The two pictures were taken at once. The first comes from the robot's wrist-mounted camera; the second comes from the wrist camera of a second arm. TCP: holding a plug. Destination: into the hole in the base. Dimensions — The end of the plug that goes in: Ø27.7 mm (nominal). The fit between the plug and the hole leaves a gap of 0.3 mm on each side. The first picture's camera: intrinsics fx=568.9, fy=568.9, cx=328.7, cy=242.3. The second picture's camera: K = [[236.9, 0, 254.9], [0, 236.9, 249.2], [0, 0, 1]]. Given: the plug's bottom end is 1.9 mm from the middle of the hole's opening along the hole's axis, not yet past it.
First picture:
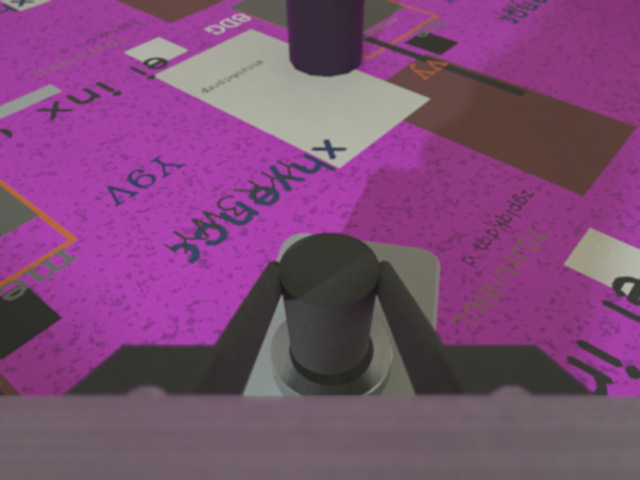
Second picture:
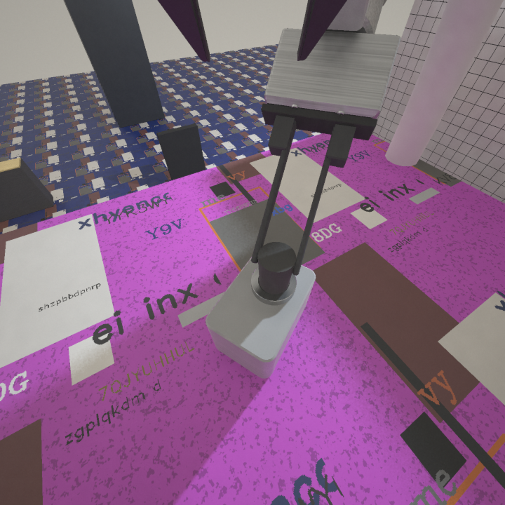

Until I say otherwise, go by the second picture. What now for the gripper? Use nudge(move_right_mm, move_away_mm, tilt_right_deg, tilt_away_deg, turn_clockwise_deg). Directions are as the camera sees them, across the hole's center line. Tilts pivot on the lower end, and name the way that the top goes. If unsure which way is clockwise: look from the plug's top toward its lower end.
nudge(-0.4, 1.8, 0, 0, 0)
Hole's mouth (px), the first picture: (331, 348)
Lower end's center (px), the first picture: (329, 340)
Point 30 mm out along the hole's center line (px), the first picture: (331, 289)
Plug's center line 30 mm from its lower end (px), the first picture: (329, 280)
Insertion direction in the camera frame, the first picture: [0.00, 0.71, 0.70]
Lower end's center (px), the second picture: (274, 281)
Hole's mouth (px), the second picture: (273, 280)
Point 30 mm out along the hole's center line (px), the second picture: (276, 260)
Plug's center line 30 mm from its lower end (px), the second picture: (276, 260)
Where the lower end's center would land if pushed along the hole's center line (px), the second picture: (274, 282)
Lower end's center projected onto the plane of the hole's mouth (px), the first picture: (329, 344)

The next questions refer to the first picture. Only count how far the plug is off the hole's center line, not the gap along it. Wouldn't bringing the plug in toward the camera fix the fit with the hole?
Yes
